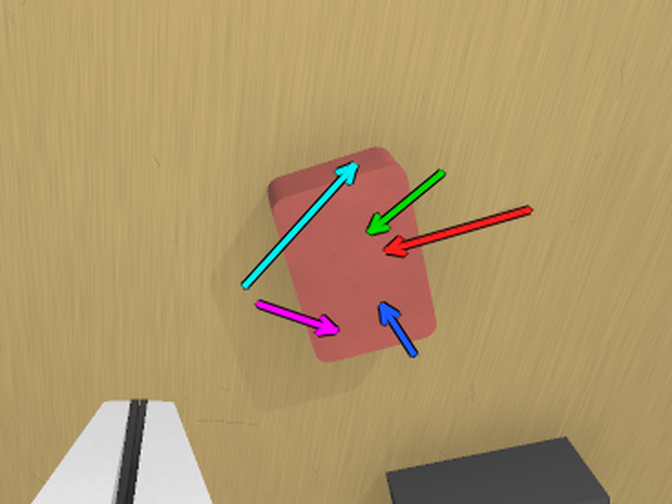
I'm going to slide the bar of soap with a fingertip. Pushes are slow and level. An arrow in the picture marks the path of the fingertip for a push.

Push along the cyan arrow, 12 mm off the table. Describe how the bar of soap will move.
It slides, and turns clockwise by about 40° (seen from above).
